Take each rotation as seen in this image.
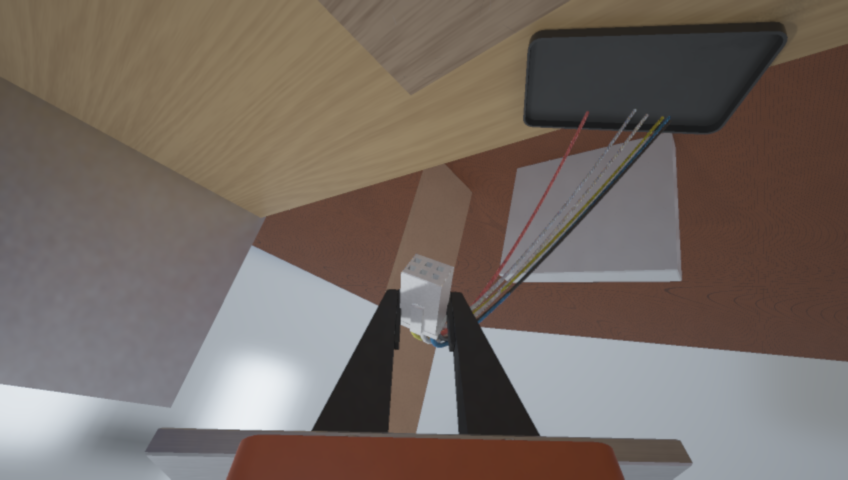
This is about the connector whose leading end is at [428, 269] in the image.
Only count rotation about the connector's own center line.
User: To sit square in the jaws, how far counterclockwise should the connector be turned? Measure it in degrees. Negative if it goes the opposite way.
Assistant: 26
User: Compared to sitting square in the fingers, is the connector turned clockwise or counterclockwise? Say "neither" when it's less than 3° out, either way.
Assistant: clockwise
